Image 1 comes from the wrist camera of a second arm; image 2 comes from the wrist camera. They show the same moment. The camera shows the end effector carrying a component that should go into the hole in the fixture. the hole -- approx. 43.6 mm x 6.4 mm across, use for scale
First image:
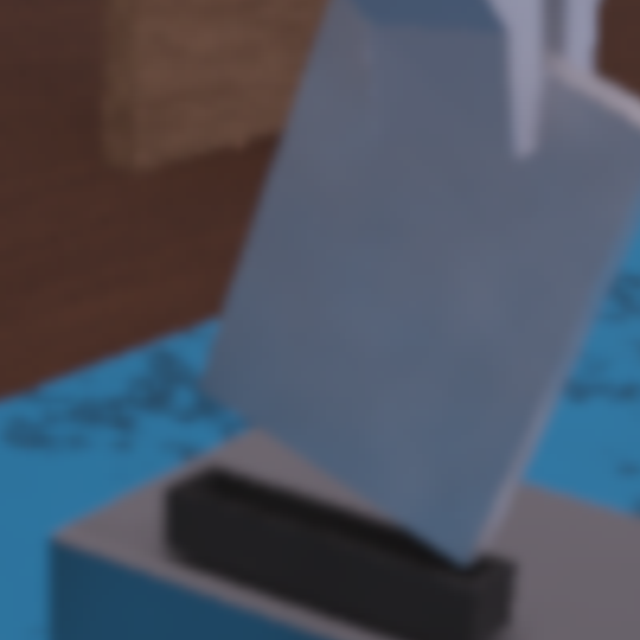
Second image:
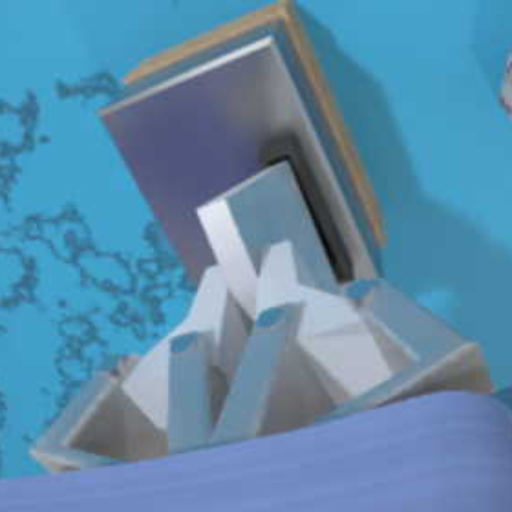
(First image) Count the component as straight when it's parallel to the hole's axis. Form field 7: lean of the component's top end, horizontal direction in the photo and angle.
Right, 15°
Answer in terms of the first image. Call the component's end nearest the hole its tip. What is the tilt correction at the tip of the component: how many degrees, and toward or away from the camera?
10° toward the camera
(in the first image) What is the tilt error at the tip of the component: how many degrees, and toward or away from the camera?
10° away from the camera
